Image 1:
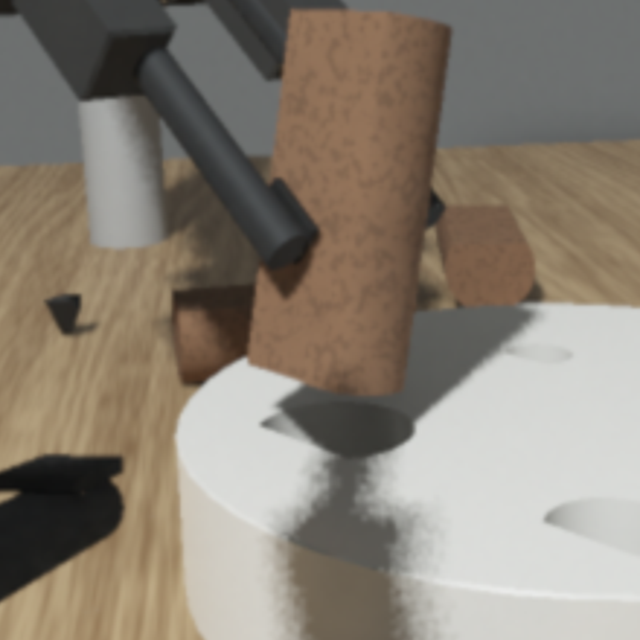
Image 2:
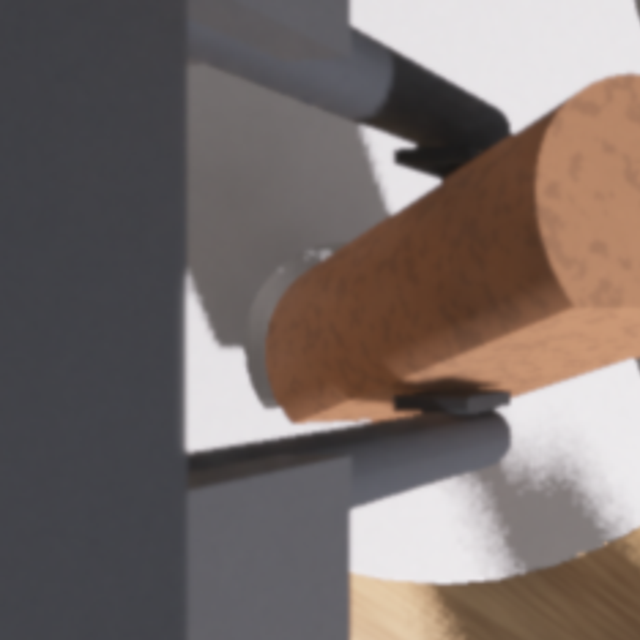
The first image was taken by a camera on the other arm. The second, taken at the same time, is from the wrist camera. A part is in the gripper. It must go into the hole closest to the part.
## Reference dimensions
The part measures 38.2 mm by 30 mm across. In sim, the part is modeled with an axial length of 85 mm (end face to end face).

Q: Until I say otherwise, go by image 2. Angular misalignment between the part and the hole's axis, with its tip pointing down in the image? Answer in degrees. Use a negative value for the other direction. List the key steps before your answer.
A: Tip at [375, 359]
50 mm back along its center line: [523, 290]
If it were straight, that would be at [527, 364]
The difference has a component of 74.1 px up in the image
At about 6.98 px/mm, that's 74.1 / 6.98 = 10.6 mm
Its tail end leans asin(10.6 / 50) = 12° that way, so its tip points down in the image
Answer: +12
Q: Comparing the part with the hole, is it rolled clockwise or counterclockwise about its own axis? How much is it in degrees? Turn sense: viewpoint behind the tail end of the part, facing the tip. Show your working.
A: Across its tip, its midline runs from [367, 276] to [383, 443]
Matched to the hole, that would run from [367, 276] to [383, 443]
So it's rolled about 0°
Answer: 0 deg
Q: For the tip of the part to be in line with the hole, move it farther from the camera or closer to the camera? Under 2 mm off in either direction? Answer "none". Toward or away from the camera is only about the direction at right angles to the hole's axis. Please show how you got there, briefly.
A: Image 2: tip at [375, 359], hole at [350, 346]
Image 1: tip at [324, 377], hole at [335, 429]
Let g be the gap along the axis, d the offset away from image 2's camera, and s the offset downward in image 2
s ≈ 2.2 mm
In image 2 it looks 4.2 mm out along the axis: 0.4 g + 0.92 d - 0.01 s = 4.2
In image 1 it looks 12.3 mm out along the axis: 0.93 g - 0.27 d - 0.24 s = 12.3
Solving: g = 13.4 mm, d = -1.3 mm
Answer: none
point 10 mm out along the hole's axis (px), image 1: [334, 389]
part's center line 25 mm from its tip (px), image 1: [337, 272]
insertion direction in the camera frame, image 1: [0.02, 0.97, 0.23]
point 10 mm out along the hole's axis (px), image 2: [373, 346]
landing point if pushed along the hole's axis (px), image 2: [343, 358]
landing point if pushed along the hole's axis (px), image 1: [325, 430]
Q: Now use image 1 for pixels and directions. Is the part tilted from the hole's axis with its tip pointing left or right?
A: left
